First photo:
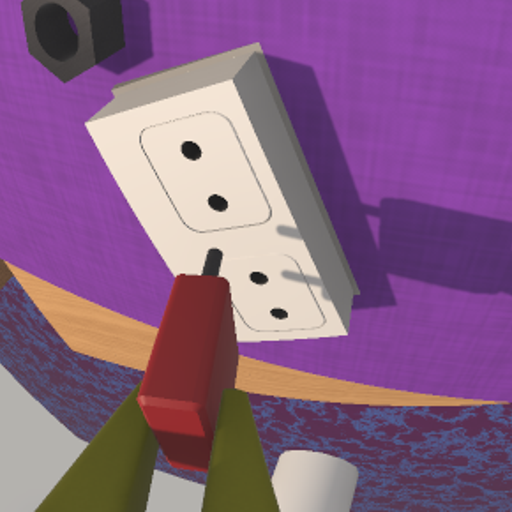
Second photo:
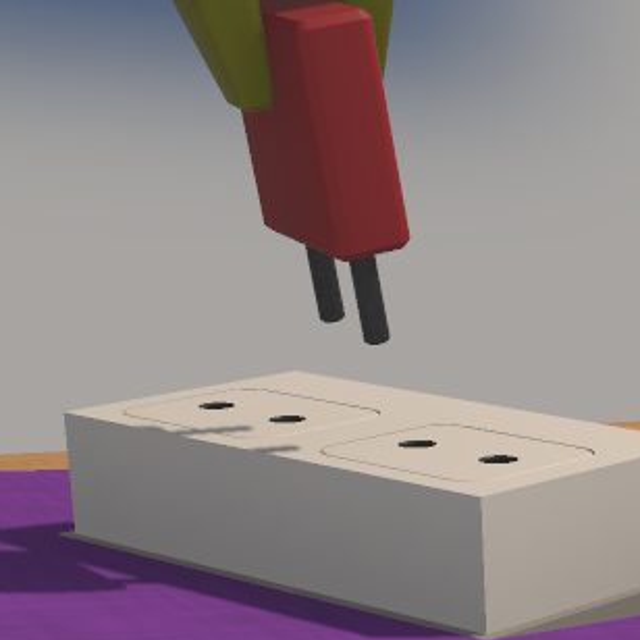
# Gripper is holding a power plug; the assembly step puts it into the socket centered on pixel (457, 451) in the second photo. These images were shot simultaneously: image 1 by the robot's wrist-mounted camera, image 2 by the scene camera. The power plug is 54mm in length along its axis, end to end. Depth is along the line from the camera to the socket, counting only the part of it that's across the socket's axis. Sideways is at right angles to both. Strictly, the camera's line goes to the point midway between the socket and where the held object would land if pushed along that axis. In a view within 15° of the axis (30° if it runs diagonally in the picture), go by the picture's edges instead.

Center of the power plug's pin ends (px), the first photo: (218, 277)
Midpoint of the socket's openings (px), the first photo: (204, 177)
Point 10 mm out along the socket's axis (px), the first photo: (192, 197)
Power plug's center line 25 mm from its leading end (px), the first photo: (204, 343)
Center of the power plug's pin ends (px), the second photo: (354, 330)
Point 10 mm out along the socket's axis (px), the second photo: (454, 392)
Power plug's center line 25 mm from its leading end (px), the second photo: (327, 185)
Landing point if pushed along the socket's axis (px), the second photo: (360, 432)
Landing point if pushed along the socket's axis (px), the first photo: (235, 238)

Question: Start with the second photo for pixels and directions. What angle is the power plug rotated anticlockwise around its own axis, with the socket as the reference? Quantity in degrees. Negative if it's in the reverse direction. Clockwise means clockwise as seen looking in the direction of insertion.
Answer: -20

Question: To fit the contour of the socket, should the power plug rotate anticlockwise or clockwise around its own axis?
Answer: Anticlockwise

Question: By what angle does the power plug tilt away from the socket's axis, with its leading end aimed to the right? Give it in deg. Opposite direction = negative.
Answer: 7

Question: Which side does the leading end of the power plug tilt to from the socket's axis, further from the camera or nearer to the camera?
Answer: Further

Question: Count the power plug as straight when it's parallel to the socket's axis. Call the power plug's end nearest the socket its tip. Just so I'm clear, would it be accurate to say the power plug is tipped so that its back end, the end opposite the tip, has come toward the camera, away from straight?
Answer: Yes

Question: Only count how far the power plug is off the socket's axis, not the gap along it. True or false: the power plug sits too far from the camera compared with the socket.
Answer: True
